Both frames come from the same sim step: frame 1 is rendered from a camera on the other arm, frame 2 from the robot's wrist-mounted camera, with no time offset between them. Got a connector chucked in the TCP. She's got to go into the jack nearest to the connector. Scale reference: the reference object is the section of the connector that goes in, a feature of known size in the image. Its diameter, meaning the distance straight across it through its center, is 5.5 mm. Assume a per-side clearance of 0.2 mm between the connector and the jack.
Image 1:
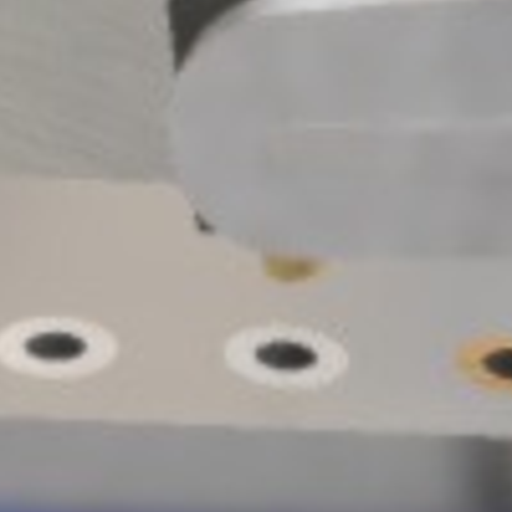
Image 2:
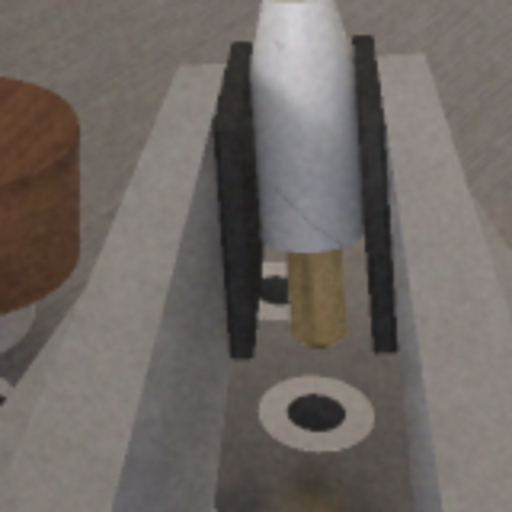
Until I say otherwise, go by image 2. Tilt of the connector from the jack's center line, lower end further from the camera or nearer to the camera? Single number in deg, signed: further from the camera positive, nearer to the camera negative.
-9.6
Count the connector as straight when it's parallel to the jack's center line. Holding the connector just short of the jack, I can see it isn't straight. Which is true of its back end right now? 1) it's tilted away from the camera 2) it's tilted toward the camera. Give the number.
1
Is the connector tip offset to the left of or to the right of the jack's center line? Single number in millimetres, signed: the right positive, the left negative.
0.0
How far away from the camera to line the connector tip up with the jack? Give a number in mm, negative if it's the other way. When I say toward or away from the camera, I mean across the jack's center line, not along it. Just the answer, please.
0.0
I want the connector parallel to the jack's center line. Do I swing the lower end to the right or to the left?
Left
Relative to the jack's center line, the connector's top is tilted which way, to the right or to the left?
Left
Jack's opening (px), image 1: (285, 356)
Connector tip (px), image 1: (294, 272)
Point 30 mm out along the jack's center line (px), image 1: (320, 33)
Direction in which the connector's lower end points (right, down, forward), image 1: [0.16, 0.76, 0.63]
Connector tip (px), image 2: (319, 339)
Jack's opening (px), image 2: (316, 413)
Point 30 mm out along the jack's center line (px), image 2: (327, 142)
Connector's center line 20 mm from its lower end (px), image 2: (306, 142)
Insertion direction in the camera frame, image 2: [-0.02, 0.95, 0.31]
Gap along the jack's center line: 8.5 mm
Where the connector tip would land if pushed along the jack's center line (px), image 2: (316, 412)
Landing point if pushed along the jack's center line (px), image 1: (285, 355)
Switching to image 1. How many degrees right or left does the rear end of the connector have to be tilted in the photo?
10.2° right.
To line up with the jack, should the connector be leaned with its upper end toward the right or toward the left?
Its upper end should be leaned toward the right.
